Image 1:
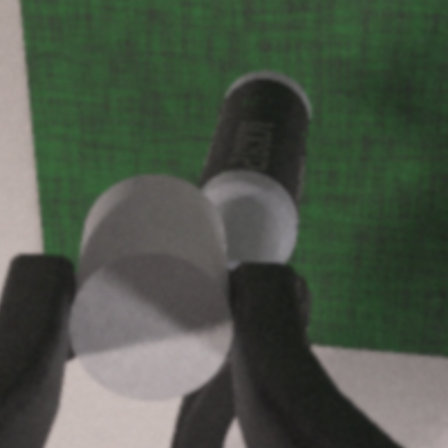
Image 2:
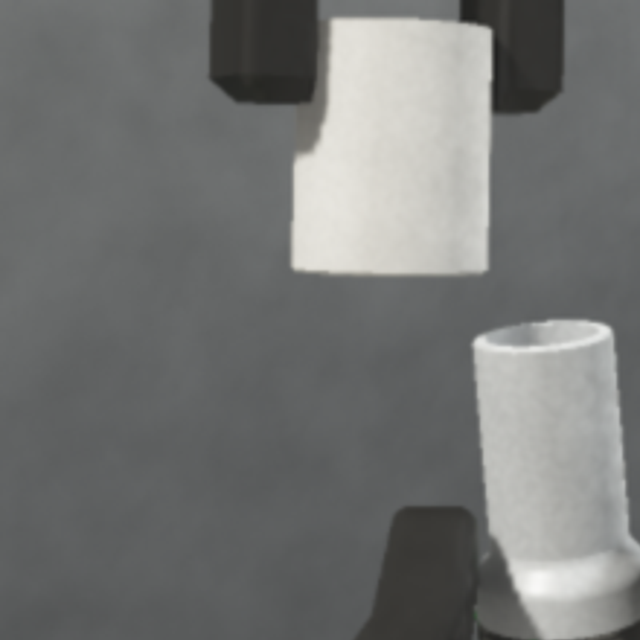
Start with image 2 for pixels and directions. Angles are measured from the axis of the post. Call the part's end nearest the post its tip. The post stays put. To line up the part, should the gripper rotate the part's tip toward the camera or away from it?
Rotate the tip 6° away from the camera.
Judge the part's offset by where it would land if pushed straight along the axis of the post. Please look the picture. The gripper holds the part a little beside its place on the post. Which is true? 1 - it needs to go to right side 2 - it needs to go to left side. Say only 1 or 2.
1
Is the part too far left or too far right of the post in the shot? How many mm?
Left, 12.6 mm
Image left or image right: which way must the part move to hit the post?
Image right
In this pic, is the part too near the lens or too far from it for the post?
Too far
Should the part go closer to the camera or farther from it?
Closer
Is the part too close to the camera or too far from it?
Too far
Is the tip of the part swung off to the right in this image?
No.
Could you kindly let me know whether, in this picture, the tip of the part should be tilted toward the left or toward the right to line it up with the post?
The tip should be tilted toward the right.
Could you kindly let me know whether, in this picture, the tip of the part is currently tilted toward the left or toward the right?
The tip is tilted toward the left.
